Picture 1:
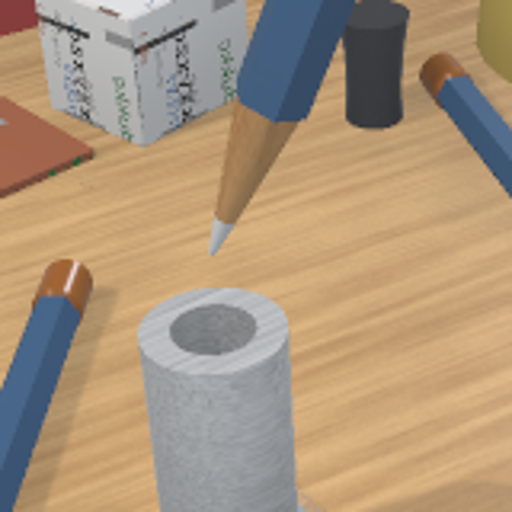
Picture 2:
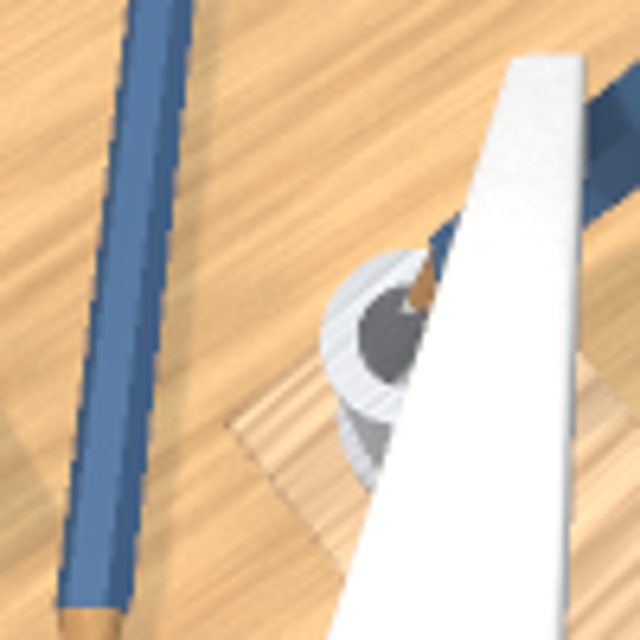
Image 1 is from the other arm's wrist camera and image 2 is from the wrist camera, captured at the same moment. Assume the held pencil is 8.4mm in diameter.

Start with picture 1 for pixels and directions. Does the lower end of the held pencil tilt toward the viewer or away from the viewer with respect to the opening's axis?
away

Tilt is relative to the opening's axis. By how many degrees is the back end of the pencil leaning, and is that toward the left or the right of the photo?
21°, toward the right.

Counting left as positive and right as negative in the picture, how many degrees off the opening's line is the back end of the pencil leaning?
-21°
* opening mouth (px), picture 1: (213, 329)
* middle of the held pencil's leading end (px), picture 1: (211, 253)
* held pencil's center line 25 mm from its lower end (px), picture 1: (287, 57)
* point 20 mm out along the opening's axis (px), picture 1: (199, 174)
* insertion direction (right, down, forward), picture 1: [0.04, 0.77, 0.64]
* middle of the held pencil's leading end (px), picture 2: (405, 309)
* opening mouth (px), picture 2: (408, 335)
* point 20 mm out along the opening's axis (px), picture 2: (389, 280)
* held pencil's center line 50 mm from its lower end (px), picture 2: (594, 160)
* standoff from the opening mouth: 10.3 mm
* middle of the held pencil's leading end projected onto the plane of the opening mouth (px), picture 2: (414, 336)
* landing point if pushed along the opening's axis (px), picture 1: (218, 330)
